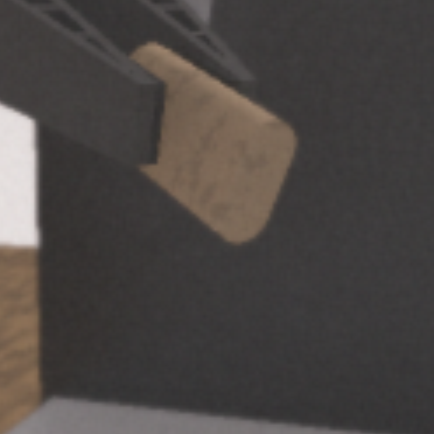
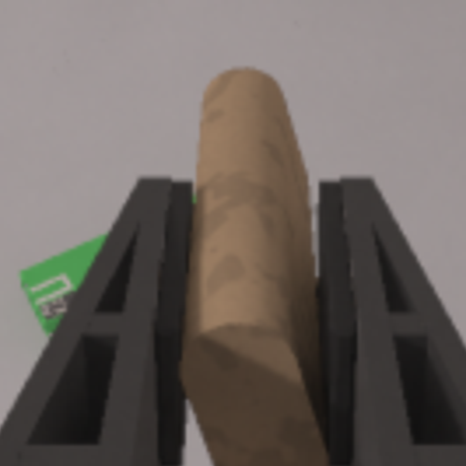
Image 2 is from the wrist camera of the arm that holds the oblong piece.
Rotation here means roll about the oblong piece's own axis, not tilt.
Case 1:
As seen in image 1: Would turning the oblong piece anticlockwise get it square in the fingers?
Yes
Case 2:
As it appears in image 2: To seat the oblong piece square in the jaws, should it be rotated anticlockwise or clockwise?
Clockwise
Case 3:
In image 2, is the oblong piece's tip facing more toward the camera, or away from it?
Away
